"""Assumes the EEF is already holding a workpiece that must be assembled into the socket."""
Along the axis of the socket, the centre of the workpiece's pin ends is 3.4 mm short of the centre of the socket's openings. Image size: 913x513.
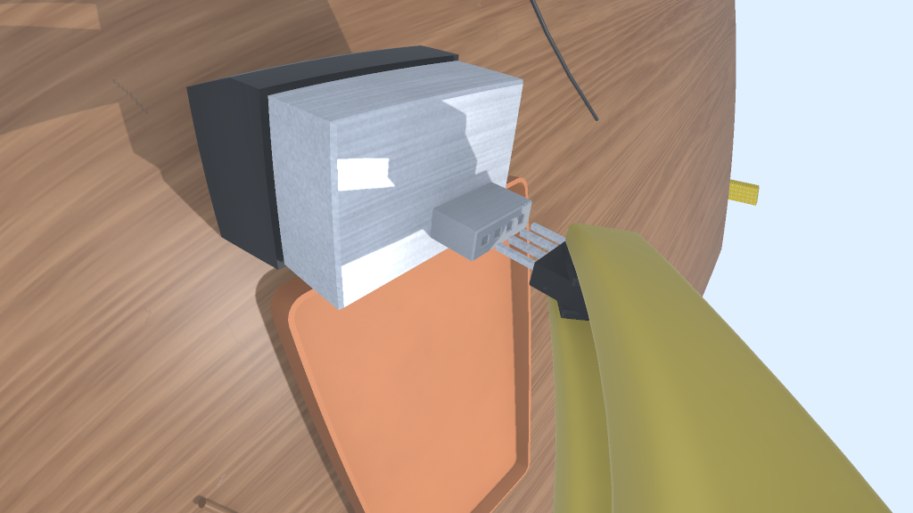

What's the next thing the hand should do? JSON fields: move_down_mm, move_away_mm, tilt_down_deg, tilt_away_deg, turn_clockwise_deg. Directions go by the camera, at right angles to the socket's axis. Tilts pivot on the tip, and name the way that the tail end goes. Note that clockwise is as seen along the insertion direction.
{"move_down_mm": 0.1, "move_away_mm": -0.1, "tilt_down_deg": 0, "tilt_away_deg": 0, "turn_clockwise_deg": -2}
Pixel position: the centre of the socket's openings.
(504,229)
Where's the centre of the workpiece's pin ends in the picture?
(515,235)
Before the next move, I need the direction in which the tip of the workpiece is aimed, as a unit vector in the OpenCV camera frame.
[-0.76, -0.44, 0.48]
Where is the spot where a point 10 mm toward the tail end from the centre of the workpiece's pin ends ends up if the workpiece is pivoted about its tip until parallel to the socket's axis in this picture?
(550,253)
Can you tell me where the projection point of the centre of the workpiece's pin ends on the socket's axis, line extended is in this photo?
(515,235)
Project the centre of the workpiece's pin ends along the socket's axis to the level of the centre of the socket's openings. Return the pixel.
(504,229)
